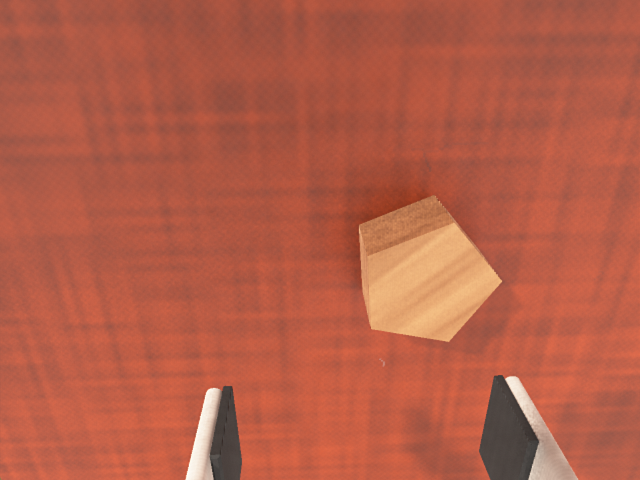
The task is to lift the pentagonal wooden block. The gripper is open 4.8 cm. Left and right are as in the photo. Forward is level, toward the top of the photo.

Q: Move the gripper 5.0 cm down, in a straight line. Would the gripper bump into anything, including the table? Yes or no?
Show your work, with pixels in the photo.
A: Path of the gripper's tip: (362, 419) to (341, 282)
Height above the table: 5.5 cm to 0.5 cm
After 3.7 cm, a finger hits the pentagonal wooden block at (440, 274).
Answer: Yes
